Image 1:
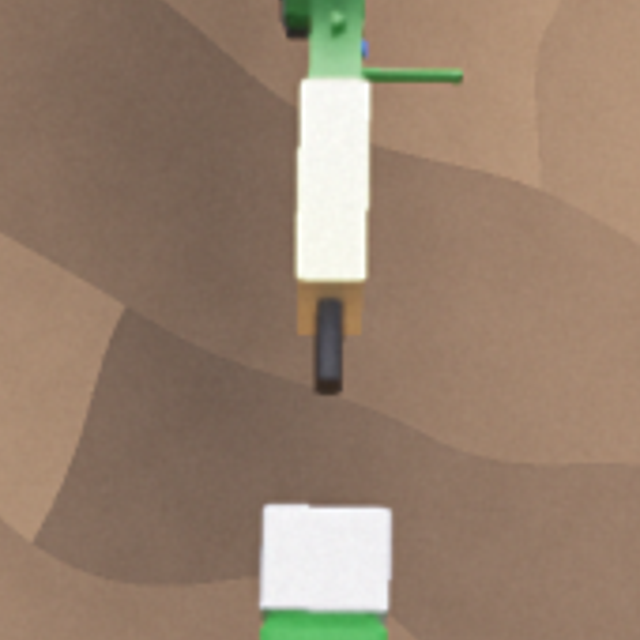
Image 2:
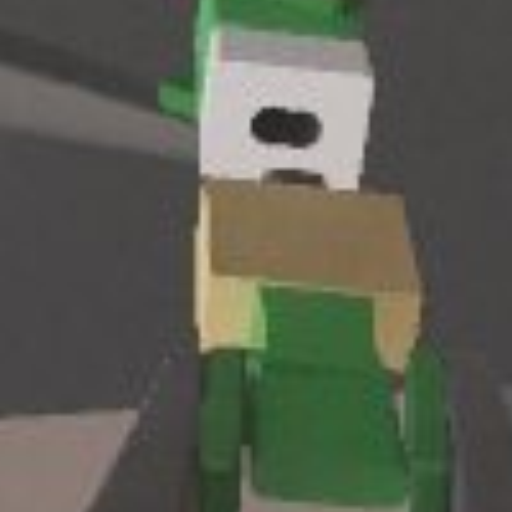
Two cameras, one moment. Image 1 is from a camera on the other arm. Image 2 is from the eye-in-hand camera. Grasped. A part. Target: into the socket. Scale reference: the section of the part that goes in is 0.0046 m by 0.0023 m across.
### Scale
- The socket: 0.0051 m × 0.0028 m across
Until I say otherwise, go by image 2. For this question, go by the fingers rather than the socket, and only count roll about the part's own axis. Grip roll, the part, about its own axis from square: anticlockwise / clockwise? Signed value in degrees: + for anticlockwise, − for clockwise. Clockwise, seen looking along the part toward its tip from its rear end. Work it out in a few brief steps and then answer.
Across its tip, its midline runs from [260, 180] to [326, 187]
Square in the fingers, that would run from [260, 184] to [326, 183]
So it's rolled about 7° clockwise
Final answer: -7

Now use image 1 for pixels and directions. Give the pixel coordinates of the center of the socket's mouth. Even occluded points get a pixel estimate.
[326, 526]

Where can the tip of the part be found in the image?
[327, 386]

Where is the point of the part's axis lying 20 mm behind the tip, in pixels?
[333, 148]

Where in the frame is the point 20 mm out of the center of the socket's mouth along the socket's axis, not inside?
[332, 279]

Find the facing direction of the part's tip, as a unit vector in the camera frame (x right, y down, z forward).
[-0.03, 0.98, -0.21]

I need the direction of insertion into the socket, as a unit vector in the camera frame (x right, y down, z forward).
[-0.03, 0.98, -0.21]

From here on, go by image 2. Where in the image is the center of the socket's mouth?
[286, 127]

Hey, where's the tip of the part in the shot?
[293, 183]

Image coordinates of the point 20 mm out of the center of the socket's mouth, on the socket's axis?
[299, 236]

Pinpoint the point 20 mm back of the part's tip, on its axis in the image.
[308, 305]

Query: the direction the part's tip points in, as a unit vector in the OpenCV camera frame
[-0.06, -0.36, 0.93]

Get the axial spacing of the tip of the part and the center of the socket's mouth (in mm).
11.1 mm

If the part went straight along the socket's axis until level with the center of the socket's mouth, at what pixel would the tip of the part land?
[286, 125]

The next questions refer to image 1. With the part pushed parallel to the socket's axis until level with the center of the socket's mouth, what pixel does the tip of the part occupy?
[324, 525]

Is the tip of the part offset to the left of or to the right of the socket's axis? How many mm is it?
Left, 0.2 mm

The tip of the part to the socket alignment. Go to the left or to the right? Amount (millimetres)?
Right, 0.2 mm
